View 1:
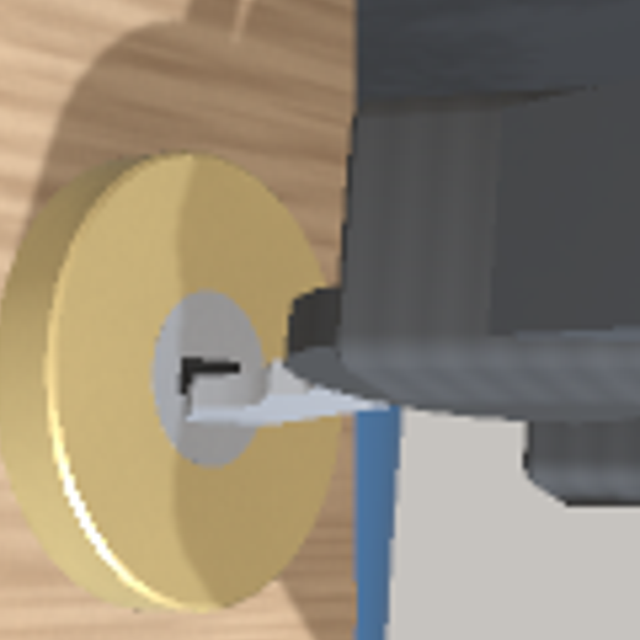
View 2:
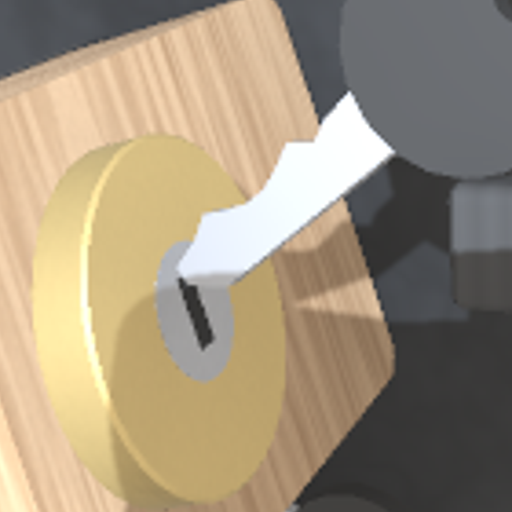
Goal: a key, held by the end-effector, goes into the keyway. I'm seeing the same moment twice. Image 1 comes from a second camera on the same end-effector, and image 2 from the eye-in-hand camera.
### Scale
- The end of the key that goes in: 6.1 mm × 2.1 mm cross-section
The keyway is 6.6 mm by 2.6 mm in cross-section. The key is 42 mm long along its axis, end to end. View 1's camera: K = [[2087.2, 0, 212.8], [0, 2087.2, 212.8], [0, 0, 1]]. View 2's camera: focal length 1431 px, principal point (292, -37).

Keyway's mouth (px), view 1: (210, 378)
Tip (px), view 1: (196, 405)
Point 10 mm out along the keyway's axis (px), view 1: (328, 373)
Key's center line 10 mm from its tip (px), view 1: (270, 392)
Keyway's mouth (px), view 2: (195, 309)
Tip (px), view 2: (189, 273)
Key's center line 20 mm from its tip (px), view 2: (355, 135)
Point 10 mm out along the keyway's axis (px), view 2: (295, 289)
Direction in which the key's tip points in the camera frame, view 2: [-0.69, 0.63, 0.37]
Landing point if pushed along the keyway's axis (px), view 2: (170, 277)
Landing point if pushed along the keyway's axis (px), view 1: (174, 406)

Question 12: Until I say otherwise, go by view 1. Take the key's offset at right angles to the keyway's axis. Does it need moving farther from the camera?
Yes.

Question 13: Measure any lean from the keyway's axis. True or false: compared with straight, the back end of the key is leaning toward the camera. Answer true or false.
true

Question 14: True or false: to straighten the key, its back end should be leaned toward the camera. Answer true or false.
false

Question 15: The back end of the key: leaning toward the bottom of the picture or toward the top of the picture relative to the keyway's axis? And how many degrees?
4° up

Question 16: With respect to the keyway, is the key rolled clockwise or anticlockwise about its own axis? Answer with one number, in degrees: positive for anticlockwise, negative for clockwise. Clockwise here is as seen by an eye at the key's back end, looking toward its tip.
-9

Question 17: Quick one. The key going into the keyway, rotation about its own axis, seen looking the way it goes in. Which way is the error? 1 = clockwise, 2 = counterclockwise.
1

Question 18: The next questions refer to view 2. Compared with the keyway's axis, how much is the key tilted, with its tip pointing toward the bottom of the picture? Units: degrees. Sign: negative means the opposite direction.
22

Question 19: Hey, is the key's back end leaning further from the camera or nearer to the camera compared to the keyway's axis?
Nearer

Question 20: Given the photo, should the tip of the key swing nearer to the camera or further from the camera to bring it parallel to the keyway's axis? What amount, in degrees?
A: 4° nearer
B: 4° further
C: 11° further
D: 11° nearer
A
